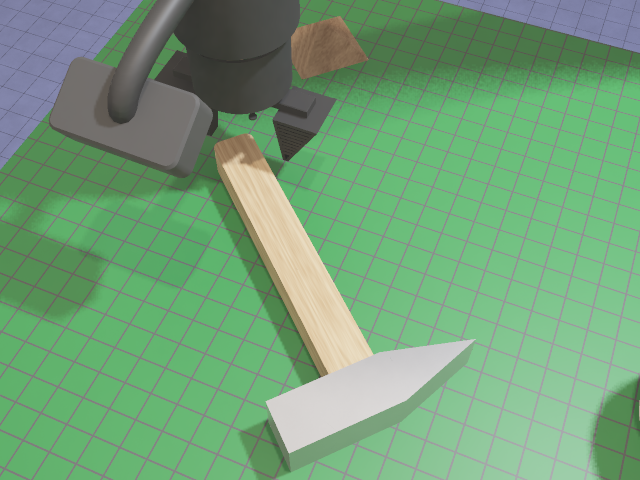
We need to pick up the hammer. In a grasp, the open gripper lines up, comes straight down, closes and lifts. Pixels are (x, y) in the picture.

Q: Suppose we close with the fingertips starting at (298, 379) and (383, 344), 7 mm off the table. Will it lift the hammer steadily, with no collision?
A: Yes

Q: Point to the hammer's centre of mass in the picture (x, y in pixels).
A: (351, 385)
